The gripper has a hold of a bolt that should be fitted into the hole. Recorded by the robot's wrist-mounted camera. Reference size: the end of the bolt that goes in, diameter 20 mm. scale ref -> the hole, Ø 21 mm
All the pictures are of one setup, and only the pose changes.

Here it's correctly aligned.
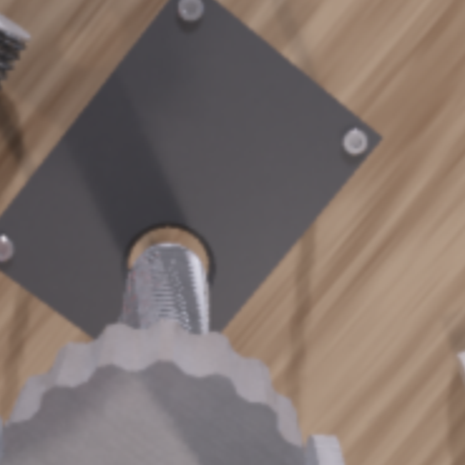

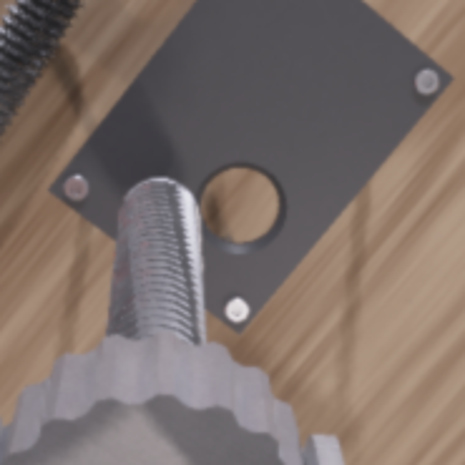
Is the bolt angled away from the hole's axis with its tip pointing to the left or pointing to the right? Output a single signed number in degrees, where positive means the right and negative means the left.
-0.8
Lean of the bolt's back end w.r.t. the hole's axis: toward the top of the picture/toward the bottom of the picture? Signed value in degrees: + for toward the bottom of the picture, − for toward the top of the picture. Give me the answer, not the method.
+9.6
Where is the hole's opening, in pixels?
[240, 208]

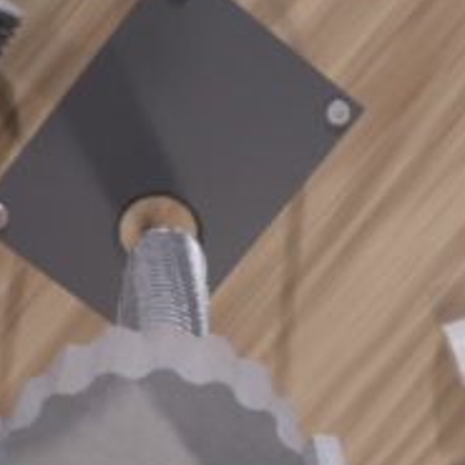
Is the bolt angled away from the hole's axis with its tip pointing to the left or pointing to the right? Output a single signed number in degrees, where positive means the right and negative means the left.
-0.1
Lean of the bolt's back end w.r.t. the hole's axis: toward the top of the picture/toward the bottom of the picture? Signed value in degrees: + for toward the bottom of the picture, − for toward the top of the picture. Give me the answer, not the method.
+2.3
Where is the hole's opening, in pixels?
[157, 235]
